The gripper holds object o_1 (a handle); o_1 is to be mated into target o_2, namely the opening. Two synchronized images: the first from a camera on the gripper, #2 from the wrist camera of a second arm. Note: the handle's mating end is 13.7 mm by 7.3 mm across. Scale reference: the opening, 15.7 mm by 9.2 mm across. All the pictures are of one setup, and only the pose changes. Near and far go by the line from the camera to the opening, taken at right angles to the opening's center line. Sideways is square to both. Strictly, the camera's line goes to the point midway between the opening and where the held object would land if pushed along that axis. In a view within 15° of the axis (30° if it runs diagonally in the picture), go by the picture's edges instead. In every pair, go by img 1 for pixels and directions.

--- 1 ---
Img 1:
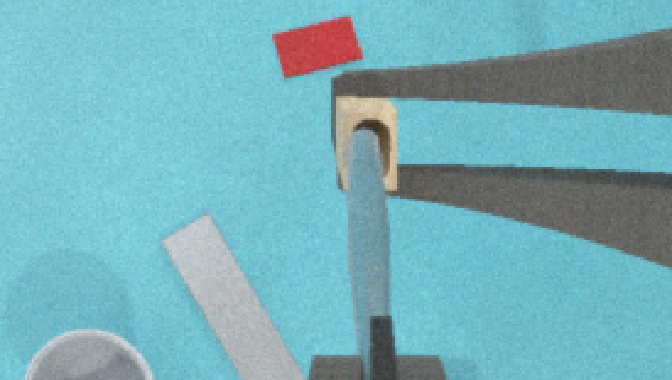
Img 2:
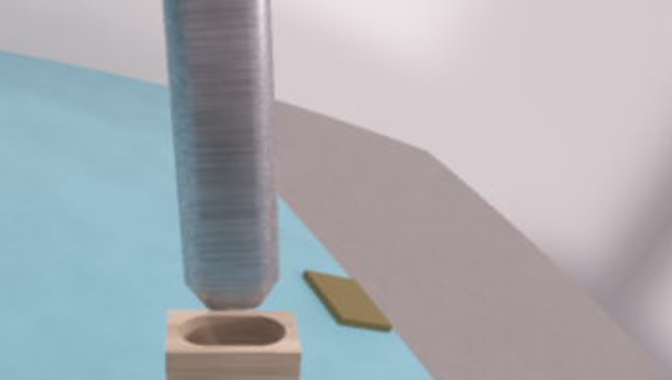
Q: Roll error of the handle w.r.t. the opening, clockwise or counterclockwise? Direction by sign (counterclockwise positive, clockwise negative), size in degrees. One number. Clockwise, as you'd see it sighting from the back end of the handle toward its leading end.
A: 0.0

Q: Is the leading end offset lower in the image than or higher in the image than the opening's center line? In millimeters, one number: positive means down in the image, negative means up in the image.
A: 0

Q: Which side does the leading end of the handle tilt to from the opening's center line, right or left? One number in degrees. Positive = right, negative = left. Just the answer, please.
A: +3.6

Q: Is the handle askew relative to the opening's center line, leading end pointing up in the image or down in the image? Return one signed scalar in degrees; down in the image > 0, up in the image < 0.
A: -3.6
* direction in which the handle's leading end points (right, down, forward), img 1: [0.02, -0.49, 0.87]
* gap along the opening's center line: 3 mm

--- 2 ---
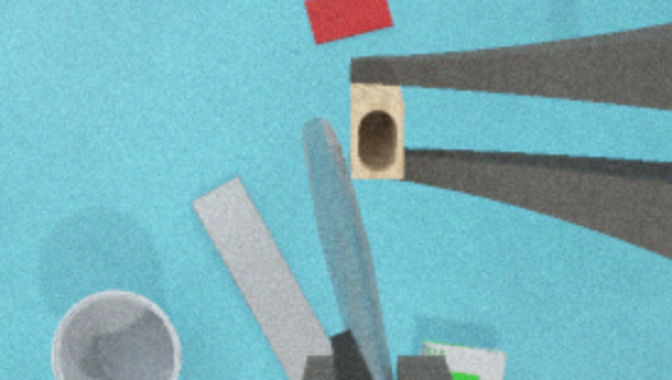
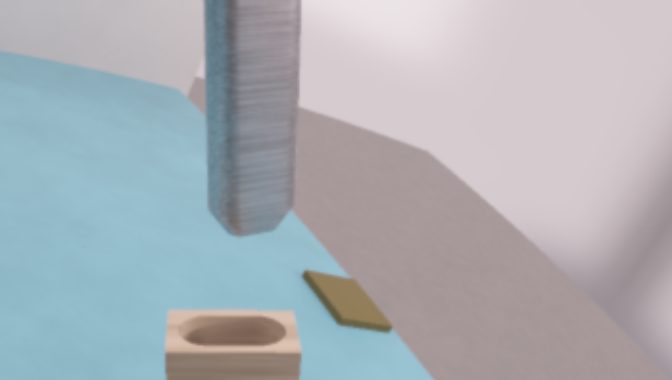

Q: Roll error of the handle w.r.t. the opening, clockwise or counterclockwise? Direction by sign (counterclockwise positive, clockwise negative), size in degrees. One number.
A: +22.0

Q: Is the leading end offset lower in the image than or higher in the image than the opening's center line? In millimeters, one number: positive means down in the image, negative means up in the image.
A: -3

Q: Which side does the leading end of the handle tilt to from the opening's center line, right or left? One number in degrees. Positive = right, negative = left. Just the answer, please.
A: -4.9

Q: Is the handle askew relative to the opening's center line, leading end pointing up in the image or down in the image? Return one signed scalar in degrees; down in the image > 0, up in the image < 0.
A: -1.2
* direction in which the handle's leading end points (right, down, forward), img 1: [-0.07, -0.52, 0.85]
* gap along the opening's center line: 11 mm

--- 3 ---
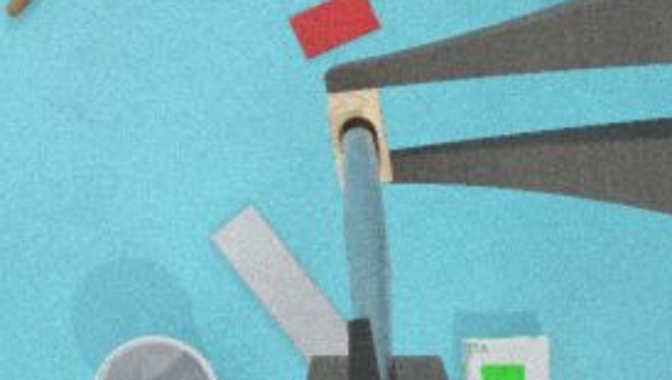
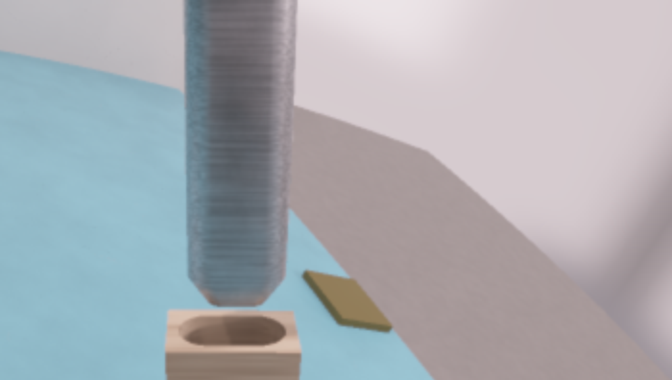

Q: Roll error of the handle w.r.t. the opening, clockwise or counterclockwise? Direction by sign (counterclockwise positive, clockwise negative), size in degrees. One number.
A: 0.0

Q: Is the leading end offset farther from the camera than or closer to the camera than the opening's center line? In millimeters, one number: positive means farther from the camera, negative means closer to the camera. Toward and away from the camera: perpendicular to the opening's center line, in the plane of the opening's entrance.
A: 0

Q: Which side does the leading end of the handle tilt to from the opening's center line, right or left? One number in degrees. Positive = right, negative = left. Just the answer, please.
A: -0.2

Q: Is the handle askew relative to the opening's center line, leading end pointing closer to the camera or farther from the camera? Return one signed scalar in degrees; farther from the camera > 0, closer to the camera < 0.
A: -0.2
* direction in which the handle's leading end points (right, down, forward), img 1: [0.01, -0.50, 0.87]
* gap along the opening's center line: 5 mm

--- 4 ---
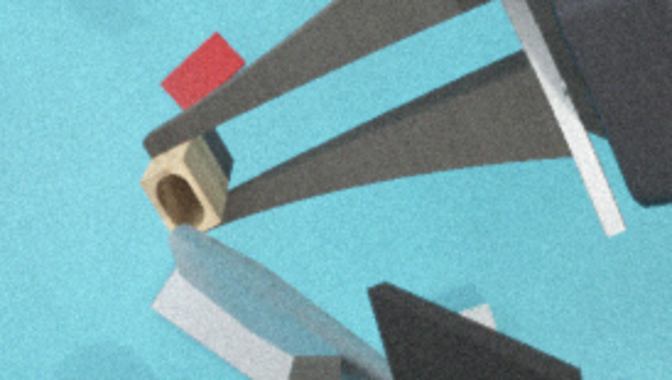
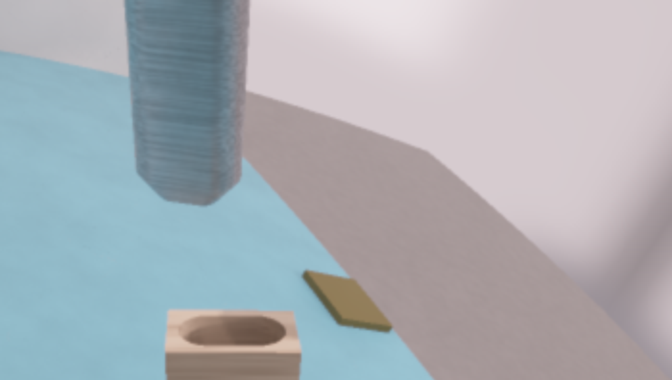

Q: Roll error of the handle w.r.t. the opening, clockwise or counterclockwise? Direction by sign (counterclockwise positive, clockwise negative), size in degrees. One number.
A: -12.3

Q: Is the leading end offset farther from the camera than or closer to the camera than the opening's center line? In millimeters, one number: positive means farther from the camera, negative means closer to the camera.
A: +4

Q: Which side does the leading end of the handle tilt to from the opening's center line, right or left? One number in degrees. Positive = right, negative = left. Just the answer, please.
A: -14.0

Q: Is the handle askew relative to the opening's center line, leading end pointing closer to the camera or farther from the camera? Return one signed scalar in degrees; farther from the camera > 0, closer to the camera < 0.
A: +16.8
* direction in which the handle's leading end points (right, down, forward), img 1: [-0.35, -0.28, 0.89]
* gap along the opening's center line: 21 mm

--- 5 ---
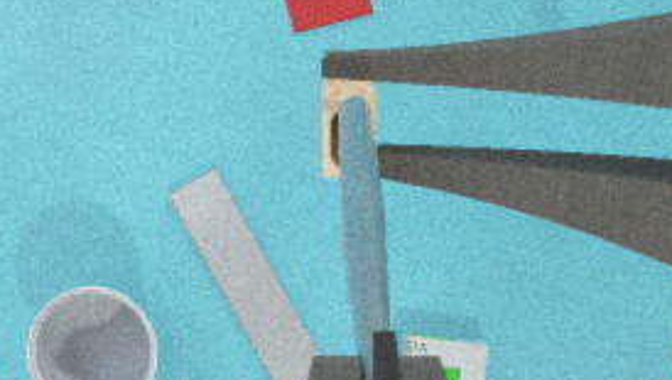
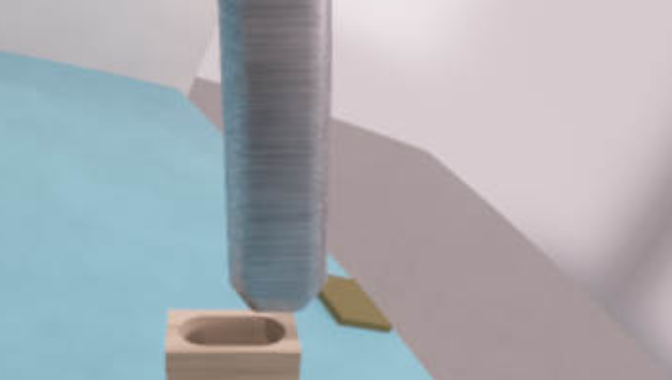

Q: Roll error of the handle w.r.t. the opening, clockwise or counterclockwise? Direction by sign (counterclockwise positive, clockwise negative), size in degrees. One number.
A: 0.0

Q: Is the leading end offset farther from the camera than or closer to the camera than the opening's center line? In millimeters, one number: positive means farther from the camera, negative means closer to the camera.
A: -6

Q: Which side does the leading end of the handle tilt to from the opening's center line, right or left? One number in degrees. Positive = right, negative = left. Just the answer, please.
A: -0.6

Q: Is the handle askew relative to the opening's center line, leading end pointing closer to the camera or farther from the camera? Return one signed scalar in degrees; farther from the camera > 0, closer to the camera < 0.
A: -2.7
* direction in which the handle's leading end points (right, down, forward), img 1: [-0.01, -0.56, 0.83]
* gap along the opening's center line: 5 mm

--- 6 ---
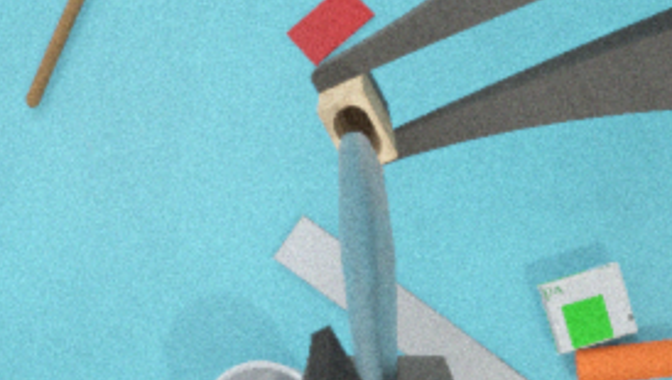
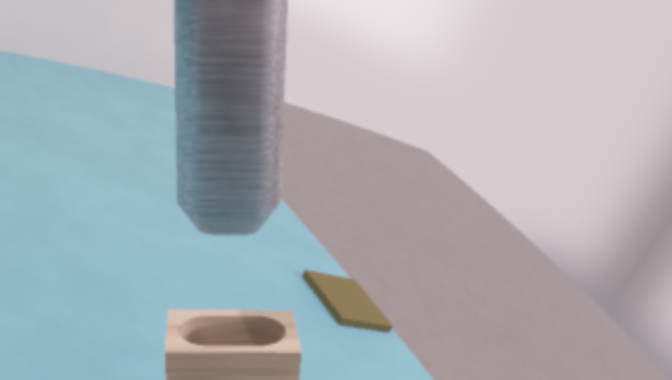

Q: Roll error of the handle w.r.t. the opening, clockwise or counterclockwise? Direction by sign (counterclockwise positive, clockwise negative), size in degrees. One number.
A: 0.0

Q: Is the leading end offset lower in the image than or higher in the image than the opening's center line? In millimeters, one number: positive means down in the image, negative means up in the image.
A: +1

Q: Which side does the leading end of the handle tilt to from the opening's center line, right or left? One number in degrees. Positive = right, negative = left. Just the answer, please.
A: -0.3

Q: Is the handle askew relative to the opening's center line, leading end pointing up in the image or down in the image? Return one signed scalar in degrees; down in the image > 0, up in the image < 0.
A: +0.2
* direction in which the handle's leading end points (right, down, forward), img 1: [0.01, -0.49, 0.87]
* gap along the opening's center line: 16 mm
